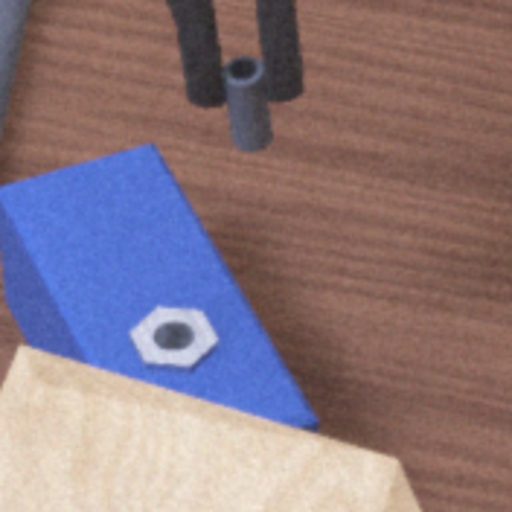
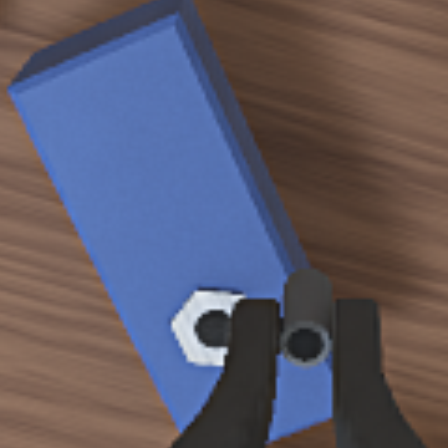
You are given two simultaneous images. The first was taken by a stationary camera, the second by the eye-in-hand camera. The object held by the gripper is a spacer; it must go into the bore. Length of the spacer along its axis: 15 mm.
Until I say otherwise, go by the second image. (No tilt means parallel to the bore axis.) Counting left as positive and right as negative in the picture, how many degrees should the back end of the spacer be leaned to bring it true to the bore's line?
-4.4°
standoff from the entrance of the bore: 26 mm
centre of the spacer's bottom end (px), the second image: [307, 290]
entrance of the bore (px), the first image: [173, 336]
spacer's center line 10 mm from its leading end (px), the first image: [246, 91]
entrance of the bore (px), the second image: [215, 329]
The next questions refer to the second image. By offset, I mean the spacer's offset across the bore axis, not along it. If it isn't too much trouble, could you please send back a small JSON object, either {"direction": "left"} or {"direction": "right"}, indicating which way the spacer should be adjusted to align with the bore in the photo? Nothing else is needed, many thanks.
{"direction": "left"}
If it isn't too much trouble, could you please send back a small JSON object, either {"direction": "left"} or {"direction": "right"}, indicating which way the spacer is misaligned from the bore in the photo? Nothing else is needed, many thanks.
{"direction": "right"}
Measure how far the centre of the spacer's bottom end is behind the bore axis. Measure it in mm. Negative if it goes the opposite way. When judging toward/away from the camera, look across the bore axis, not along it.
-16
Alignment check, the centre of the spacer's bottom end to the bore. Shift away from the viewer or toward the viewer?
away
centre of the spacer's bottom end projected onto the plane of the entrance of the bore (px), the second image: [298, 223]
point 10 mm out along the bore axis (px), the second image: [214, 357]
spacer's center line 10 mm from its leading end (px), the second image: [306, 326]
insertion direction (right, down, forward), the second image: [-0.08, -0.32, 0.94]
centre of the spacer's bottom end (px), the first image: [252, 137]
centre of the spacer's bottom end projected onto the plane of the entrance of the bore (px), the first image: [256, 259]
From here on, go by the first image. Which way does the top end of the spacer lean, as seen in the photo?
Left
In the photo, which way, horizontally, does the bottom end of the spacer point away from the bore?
Right
